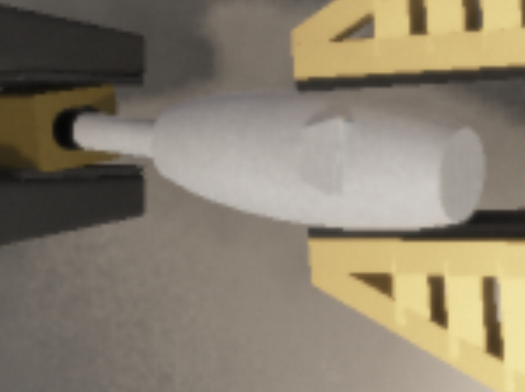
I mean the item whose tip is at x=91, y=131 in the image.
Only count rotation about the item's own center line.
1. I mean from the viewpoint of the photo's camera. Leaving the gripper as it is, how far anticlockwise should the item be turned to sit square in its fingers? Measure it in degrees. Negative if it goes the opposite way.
16
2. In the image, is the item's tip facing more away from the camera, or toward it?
away
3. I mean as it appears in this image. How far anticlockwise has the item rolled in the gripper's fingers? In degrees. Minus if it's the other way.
-16
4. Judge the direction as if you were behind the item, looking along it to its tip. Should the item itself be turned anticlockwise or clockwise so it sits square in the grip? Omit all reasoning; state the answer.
anticlockwise
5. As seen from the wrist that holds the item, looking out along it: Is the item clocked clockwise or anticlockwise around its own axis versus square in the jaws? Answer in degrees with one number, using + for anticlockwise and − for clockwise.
-16
